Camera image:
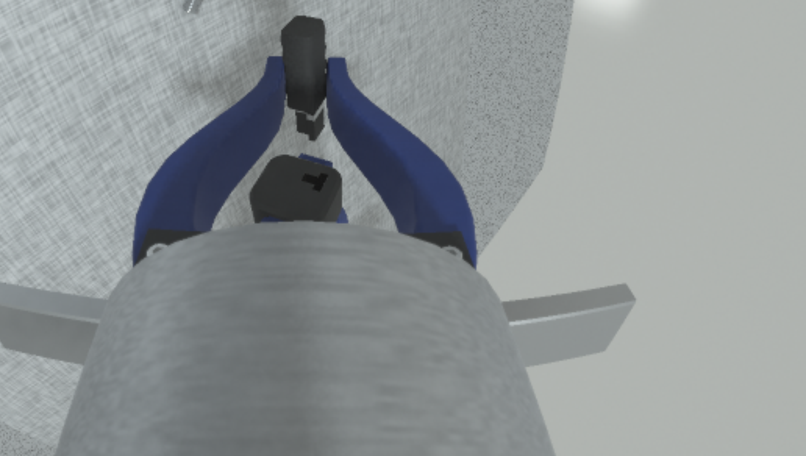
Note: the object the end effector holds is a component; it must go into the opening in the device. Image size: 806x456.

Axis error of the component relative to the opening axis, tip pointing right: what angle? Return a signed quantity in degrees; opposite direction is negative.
0
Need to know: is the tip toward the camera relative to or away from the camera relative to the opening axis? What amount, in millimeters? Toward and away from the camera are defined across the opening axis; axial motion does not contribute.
Away, 1.5 mm
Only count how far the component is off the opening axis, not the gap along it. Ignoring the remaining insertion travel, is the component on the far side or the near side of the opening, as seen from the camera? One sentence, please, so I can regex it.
It is on the far side.
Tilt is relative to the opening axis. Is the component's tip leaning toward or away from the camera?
It's leaning toward the camera.
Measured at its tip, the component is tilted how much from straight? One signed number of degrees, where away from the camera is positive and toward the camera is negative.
-3°
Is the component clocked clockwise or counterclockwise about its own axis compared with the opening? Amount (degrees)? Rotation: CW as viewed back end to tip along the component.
Clockwise, 2°
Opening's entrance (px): x=313, y=179
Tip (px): x=309, y=132
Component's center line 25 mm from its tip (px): x=306, y=84
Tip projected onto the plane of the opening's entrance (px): x=312, y=177
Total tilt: 4°
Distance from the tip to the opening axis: 1.6 mm
